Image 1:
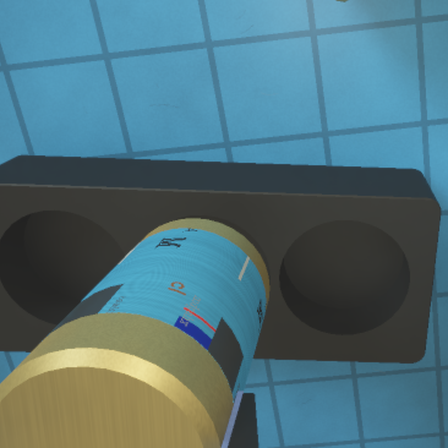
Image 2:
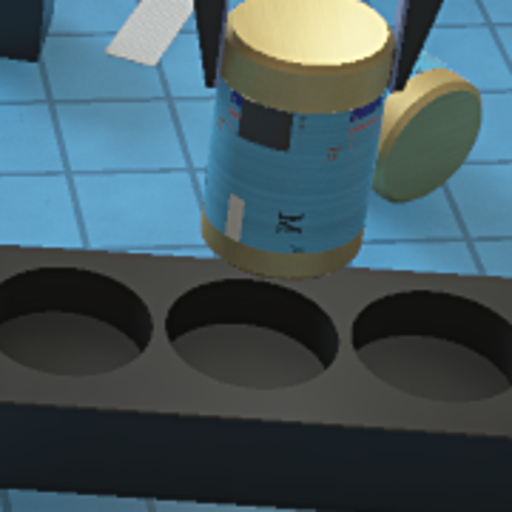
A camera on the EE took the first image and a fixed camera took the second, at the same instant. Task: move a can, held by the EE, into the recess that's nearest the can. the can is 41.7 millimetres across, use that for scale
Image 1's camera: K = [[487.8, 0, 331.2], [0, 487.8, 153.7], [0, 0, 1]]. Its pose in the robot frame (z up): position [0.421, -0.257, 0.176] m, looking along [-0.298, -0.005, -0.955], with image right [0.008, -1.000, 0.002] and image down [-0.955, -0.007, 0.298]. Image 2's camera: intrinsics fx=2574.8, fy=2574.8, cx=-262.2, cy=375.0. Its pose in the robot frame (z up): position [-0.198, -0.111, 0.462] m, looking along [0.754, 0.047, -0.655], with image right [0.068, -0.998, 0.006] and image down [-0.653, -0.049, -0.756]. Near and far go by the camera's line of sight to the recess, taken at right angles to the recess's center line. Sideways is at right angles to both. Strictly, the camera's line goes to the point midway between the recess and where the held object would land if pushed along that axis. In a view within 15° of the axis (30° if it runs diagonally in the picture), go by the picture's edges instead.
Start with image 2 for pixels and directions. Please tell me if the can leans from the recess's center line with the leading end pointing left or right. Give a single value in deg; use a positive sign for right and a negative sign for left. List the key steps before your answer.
Leading end at [279, 238]
50 mm back along its center line: [303, 72]
If it were straight, that would be at [308, 79]
The difference has a component of 6.9 px left
At about 4.09 px/mm, that's 6.9 / 4.09 = 1.7 mm
Its tail end leans asin(1.7 / 50) = 2° that way, so its leading end points right
Answer: 2

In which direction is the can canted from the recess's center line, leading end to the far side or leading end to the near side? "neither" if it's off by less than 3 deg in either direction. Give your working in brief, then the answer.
If it were straight, the can would be seen about 53° from end-on
It's seen about 57° from end-on
Its tail end leans 57 - 53 = 4° to the far side, so its leading end points to the near side
Answer: Near side

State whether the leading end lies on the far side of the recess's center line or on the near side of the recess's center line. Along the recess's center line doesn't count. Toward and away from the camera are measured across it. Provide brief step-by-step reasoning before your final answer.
Image 2: leading end at [279, 238], recess at [251, 332]
Image 1: leading end at [200, 282], recess at [204, 275]
Let g be the gap along the axis, d the offset away from image 2's camera, and s the offset to the right in image 2
s ≈ 2.8 mm
In image 2 it looks 25.3 mm out along the axis: 0.78 g + 0.63 d = 25.3
In image 1 it looks 2.3 mm out along the axis: 0.56 g - 0.8 d - 0.2 s = 2.3
Solving: g = 22.6 mm, d = 12.2 mm
Answer: Far side
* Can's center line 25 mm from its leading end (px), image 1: [171, 332]
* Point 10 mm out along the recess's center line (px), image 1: [197, 291]
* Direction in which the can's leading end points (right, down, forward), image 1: [0.02, -0.23, 0.97]
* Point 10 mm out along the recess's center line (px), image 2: [257, 303]
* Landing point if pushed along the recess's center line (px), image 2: [267, 306]
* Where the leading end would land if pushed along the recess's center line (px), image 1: [217, 245]

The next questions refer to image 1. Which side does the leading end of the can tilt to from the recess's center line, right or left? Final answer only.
Right
